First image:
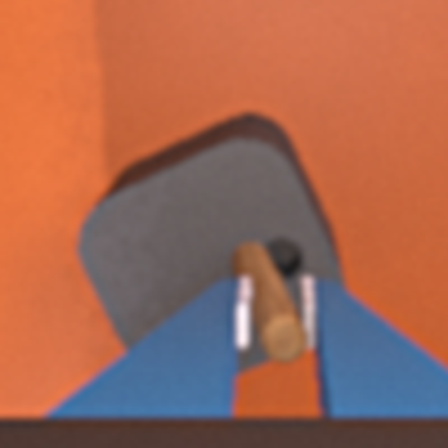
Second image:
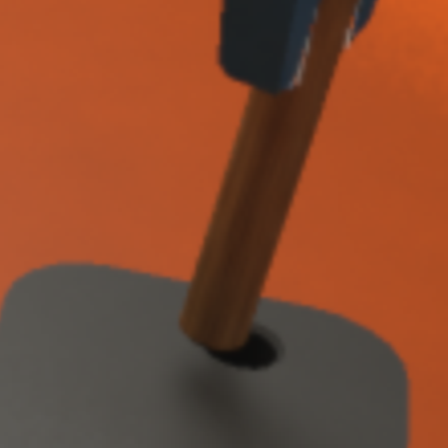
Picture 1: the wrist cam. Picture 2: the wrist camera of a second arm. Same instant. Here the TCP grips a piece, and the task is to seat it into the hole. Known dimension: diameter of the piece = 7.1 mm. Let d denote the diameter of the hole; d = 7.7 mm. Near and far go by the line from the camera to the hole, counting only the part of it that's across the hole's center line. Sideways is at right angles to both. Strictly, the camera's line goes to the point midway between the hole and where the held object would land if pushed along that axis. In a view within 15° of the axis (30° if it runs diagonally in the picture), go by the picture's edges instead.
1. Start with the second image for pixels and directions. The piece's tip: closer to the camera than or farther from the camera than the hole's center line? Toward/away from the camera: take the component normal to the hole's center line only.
closer
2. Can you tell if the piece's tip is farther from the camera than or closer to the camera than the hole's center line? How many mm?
closer, 5.4 mm
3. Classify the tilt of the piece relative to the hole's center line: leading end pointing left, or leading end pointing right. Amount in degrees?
left, 2 deg
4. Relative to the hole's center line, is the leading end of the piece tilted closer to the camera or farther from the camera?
closer
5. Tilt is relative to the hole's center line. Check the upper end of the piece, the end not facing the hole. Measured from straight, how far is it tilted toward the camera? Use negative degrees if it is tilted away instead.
-7°
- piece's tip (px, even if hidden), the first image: [248, 259]
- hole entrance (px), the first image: [281, 261]
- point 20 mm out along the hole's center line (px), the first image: [281, 289]
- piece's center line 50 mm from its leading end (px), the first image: [285, 340]
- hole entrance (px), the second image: [241, 343]
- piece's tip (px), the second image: [210, 337]
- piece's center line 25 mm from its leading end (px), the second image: [279, 120]
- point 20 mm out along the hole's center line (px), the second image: [285, 185]
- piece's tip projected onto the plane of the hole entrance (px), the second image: [203, 363]
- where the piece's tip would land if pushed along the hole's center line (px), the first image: [249, 255]
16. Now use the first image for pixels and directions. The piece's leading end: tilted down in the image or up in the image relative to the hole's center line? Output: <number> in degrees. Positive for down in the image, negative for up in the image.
1
